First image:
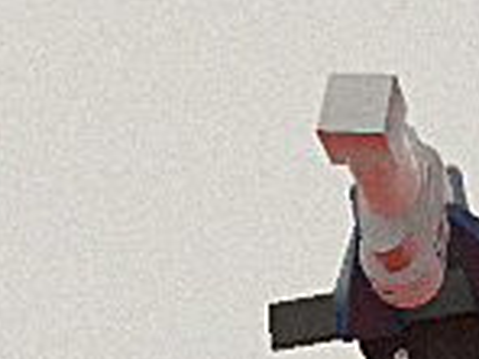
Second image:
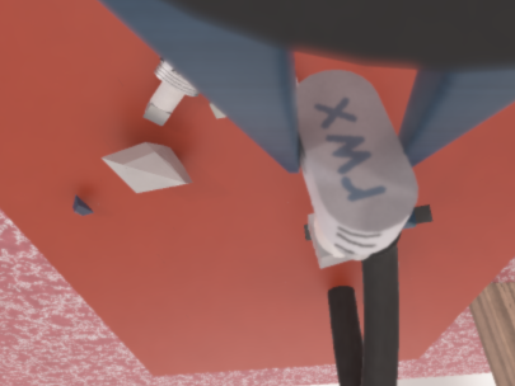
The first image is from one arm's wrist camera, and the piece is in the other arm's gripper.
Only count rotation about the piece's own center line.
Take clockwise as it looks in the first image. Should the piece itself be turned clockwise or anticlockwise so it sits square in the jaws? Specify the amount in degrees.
Anticlockwise, 16°
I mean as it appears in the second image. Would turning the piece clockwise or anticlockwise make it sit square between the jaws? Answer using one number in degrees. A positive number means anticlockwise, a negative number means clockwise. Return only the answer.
-16
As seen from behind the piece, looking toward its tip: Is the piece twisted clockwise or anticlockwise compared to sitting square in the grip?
Anticlockwise
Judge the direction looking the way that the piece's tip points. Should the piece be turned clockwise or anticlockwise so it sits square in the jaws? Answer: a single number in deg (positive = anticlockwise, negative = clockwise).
-16
